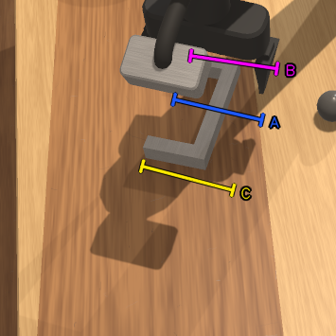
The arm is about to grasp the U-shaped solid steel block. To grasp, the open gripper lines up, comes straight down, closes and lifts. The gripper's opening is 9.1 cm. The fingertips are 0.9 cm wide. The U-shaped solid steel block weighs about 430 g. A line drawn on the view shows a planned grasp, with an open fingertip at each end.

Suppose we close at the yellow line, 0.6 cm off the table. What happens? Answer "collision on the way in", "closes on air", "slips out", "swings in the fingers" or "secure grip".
closes on air
